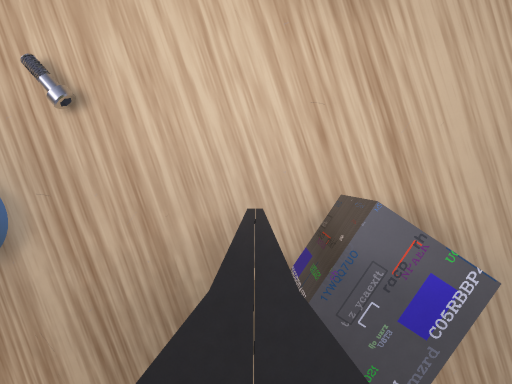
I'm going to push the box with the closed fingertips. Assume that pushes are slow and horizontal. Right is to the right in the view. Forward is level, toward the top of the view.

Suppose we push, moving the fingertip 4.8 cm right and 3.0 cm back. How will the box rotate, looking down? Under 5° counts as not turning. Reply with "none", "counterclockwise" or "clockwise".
none

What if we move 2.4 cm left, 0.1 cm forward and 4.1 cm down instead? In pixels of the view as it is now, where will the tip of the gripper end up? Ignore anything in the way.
[214, 204]

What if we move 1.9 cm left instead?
[211, 214]

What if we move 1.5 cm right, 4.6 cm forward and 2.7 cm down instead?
[283, 122]
